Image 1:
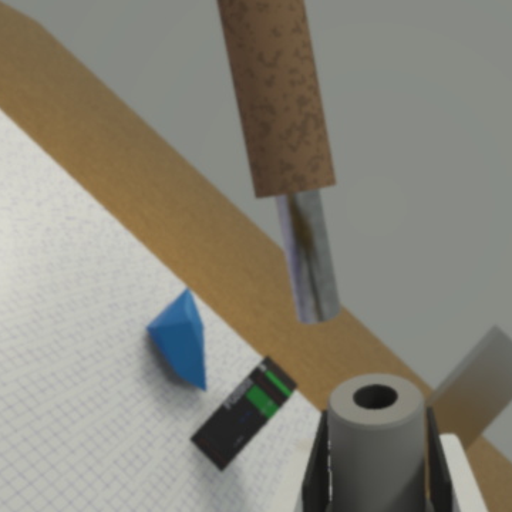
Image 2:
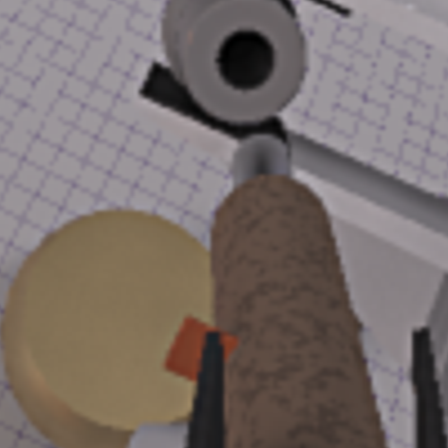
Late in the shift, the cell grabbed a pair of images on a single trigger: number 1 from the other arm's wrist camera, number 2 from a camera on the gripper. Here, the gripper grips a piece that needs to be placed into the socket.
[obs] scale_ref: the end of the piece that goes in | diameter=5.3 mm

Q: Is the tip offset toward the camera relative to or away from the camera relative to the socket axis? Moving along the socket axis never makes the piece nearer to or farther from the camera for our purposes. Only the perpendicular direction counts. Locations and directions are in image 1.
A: Toward
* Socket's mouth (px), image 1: (375, 396)
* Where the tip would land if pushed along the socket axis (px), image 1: (324, 411)
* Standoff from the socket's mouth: 12.3 mm
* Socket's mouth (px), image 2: (246, 59)
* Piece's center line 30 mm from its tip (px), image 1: (273, 64)
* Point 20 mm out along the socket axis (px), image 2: (268, 98)
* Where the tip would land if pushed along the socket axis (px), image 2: (247, 132)
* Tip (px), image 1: (319, 315)
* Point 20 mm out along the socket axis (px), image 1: (370, 246)
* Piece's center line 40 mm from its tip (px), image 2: (296, 414)
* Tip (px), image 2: (260, 162)

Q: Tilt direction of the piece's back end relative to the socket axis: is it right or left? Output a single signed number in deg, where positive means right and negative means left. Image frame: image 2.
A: -3.0

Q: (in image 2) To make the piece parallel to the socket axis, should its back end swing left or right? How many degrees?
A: Right, 3.0 deg
